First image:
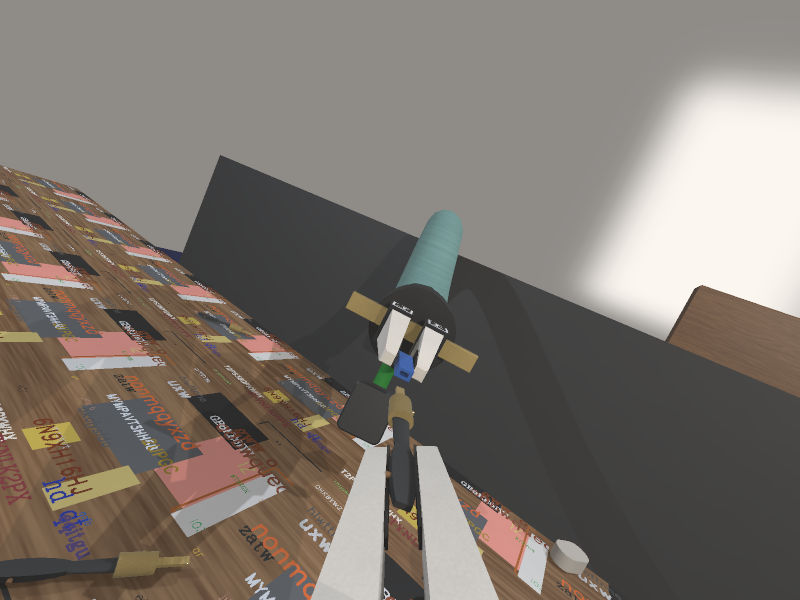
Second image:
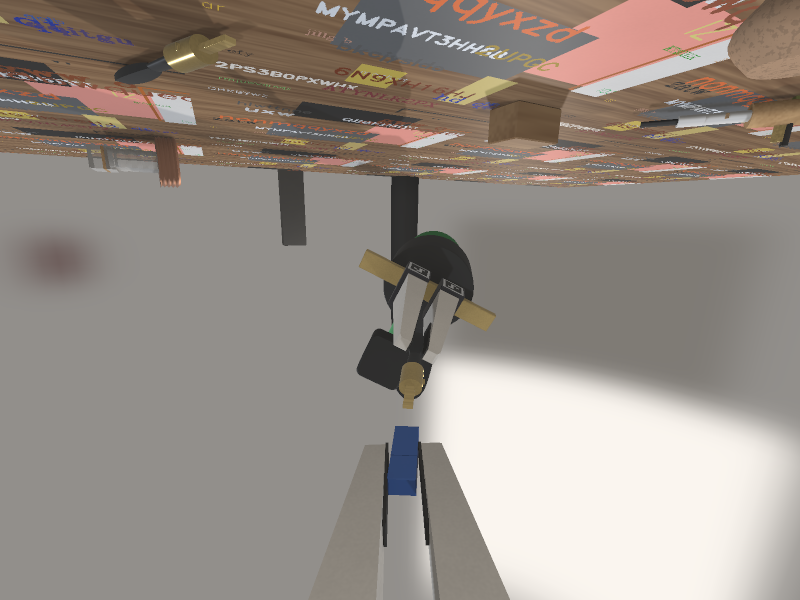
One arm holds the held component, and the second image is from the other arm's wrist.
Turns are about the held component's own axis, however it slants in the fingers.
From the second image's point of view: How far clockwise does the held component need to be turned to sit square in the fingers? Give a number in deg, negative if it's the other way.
+24
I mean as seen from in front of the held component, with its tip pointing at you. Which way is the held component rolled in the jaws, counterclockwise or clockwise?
counterclockwise
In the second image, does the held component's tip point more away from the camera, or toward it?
toward
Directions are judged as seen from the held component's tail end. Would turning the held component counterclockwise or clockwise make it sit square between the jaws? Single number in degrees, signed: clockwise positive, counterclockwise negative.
-24
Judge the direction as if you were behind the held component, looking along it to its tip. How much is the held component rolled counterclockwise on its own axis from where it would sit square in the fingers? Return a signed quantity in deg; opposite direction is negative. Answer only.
-24
